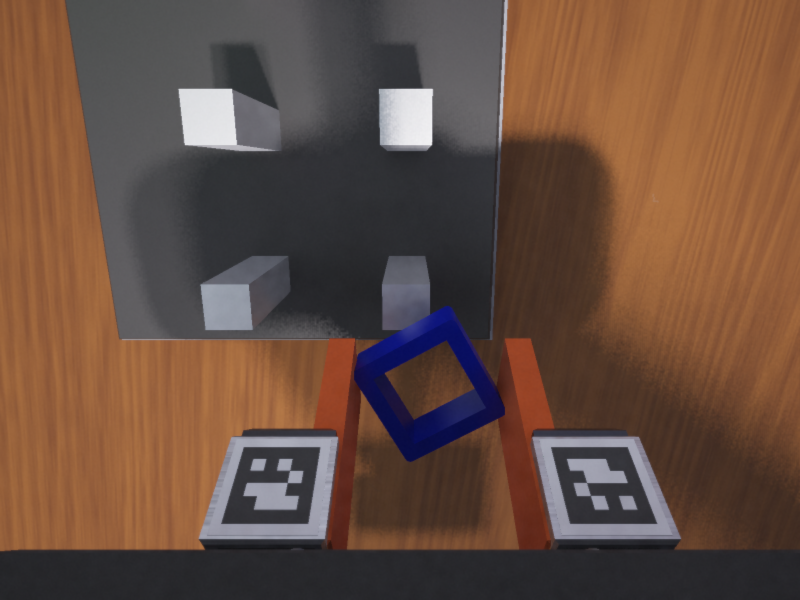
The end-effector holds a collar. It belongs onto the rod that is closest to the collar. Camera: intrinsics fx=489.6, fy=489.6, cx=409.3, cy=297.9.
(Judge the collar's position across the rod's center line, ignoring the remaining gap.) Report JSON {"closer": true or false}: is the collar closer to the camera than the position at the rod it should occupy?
{"closer": false}
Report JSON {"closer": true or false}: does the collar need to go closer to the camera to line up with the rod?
{"closer": true}
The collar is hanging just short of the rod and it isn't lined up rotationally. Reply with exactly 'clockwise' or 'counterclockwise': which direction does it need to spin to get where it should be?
clockwise
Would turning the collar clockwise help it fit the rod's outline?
Yes.
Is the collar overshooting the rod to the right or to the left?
right
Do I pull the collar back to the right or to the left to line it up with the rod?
left
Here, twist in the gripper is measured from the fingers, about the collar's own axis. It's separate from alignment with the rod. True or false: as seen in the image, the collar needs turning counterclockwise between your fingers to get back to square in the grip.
False
